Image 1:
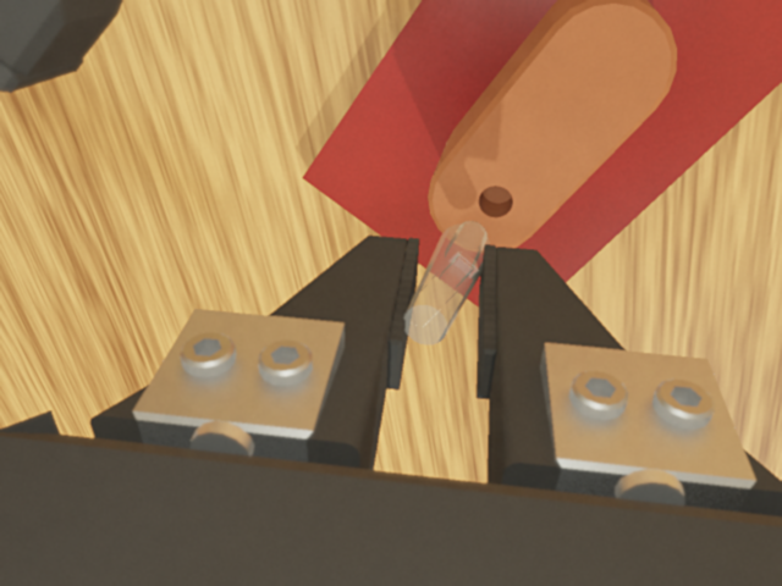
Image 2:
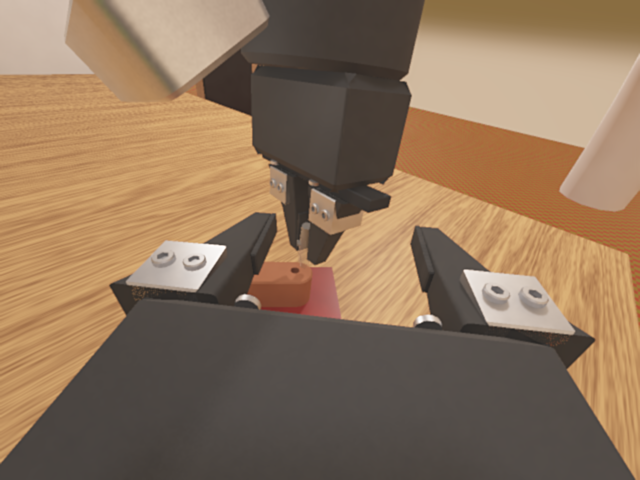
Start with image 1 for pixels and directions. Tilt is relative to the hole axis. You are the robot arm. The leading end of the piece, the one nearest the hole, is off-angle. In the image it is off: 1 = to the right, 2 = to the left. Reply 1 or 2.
1
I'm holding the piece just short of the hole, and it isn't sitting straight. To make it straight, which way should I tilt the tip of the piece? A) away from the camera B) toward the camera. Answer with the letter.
B
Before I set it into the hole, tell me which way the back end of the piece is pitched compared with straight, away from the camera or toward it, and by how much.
Toward the camera by 4°
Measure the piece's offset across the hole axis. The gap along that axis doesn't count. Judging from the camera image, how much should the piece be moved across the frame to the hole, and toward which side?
2.8 mm toward the right
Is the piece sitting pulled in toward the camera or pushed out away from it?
Pushed out away from the camera, 4.7 mm.
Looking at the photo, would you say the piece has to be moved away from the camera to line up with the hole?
No
